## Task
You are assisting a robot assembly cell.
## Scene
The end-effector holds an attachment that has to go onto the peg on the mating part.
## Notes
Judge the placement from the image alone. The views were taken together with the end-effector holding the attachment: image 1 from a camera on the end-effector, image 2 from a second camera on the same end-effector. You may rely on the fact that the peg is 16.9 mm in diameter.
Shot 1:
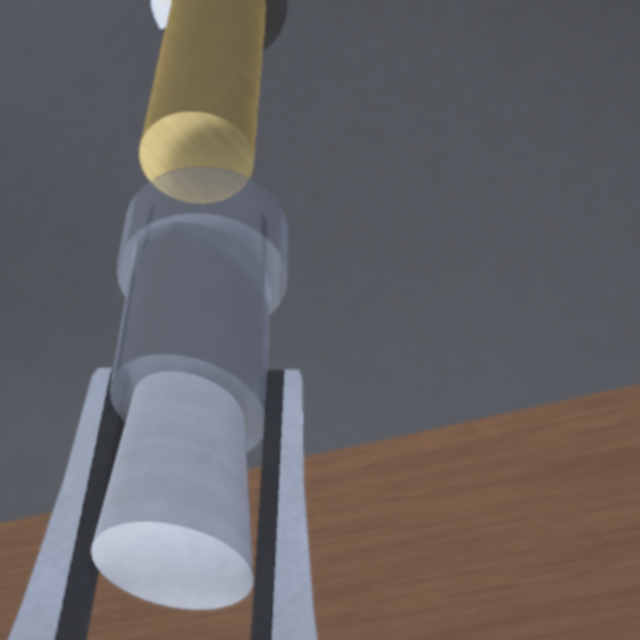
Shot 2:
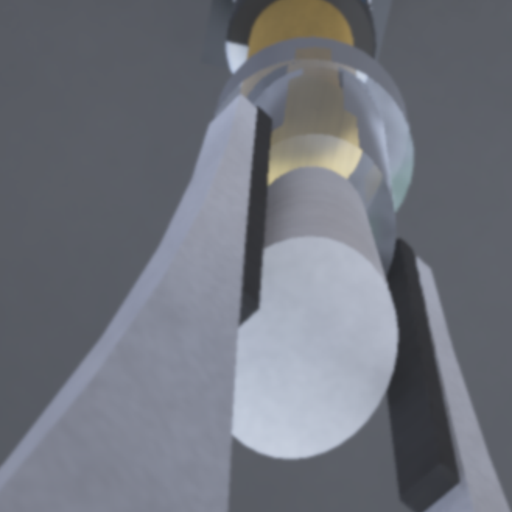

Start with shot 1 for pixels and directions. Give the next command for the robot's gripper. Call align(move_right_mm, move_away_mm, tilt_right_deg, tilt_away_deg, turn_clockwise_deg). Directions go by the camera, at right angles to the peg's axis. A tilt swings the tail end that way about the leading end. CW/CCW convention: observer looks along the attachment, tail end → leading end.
align(-2.9, -3.9, -1, 0, 0)
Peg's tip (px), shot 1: [196, 159]
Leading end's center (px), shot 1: [207, 229]
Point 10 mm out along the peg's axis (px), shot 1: [190, 203]
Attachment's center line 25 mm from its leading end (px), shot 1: [194, 360]
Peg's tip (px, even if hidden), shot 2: [298, 137]
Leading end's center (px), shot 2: [310, 131]
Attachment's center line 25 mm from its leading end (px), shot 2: [306, 210]
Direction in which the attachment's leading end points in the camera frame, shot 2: [0.02, -0.35, 0.94]
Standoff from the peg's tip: 10.8 mm
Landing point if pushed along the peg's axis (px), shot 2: [310, 103]
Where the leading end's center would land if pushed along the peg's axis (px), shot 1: [213, 182]
